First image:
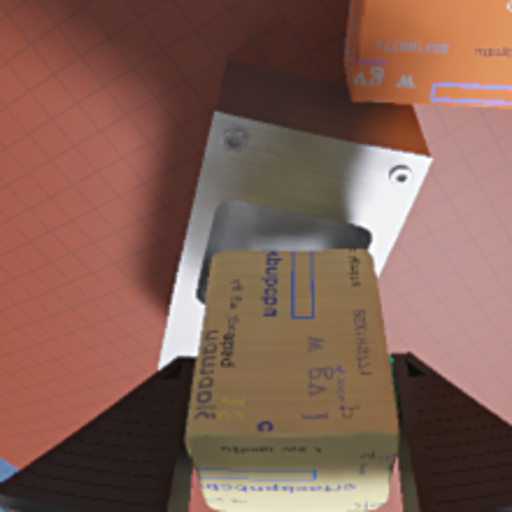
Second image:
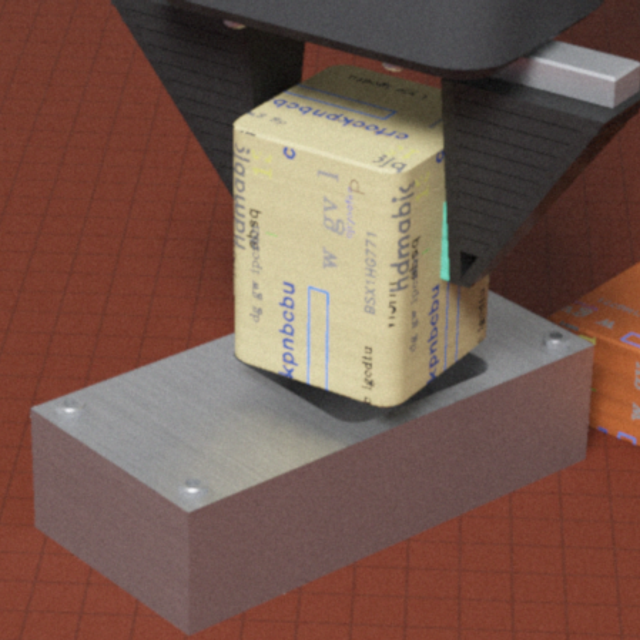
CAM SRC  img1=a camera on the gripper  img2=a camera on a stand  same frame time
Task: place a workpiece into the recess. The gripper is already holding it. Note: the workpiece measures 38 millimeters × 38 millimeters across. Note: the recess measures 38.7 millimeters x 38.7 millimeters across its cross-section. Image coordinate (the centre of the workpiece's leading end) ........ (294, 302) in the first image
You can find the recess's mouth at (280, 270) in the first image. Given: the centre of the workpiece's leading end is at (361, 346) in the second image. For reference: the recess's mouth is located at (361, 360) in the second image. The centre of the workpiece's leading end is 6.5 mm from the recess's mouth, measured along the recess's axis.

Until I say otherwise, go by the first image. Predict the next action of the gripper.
Roll the workpiece 16° clockwise, as seen from its rear end. Shift the workpiece 4 mm left and 5 mm to the near side. Then push it straight in.
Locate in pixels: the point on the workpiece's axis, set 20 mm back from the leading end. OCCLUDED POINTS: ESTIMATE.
(294, 366)
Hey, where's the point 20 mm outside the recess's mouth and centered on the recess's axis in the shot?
(278, 330)
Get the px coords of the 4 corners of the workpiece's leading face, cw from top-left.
(212, 250), (372, 247), (365, 344), (227, 346)
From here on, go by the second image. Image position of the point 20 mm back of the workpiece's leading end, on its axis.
(363, 254)
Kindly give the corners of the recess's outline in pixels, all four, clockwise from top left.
(224, 352), (370, 298), (498, 367), (351, 427)
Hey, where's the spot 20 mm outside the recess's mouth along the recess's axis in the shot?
(363, 269)
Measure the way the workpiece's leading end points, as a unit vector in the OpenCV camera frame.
[-0.02, 0.86, 0.50]
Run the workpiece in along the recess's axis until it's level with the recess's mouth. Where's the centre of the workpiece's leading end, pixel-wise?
(360, 375)
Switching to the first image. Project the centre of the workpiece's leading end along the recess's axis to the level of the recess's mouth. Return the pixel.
(294, 284)
